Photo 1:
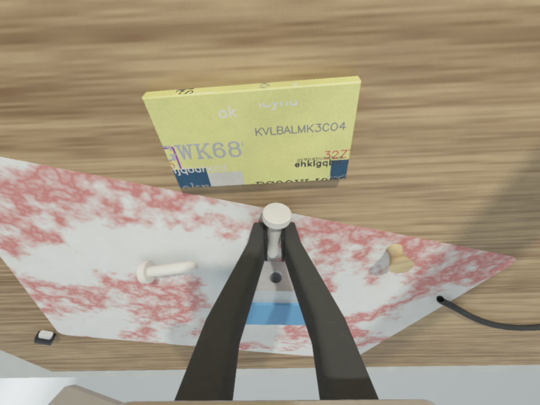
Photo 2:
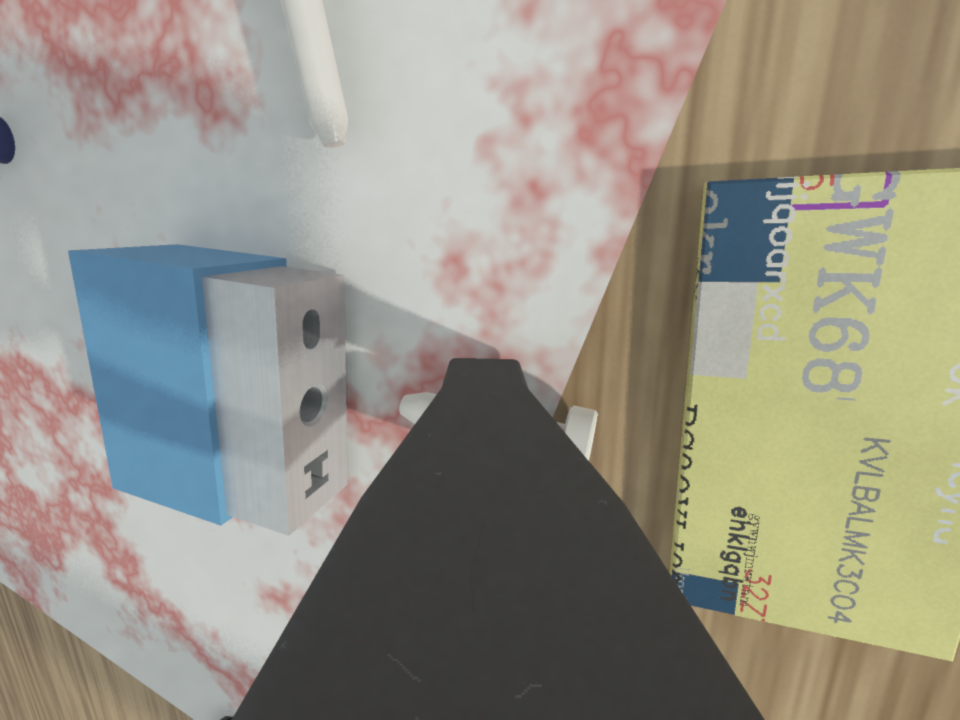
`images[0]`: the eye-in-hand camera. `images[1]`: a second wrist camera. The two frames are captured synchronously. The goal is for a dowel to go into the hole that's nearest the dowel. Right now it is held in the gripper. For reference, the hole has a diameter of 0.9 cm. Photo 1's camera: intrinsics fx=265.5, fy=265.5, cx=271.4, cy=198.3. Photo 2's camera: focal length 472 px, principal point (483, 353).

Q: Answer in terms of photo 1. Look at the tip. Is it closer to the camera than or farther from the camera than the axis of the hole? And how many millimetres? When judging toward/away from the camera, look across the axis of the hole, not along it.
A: Farther, 3 mm
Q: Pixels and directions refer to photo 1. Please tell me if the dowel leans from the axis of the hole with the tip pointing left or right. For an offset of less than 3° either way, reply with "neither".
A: neither
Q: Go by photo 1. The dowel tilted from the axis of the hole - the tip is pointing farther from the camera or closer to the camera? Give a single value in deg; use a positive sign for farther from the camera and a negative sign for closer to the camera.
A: 0
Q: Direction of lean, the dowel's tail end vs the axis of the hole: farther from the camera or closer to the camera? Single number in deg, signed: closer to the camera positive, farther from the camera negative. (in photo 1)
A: 0
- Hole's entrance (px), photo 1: (275, 276)
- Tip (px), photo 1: (272, 255)
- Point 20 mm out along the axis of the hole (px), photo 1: (277, 262)
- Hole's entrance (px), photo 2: (314, 405)
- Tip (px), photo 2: (404, 404)
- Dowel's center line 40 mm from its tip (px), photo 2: (568, 444)
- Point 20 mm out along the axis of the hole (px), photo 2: (384, 421)
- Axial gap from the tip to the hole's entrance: 23 mm
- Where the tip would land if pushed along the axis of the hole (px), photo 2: (323, 387)
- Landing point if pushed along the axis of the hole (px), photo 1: (271, 272)
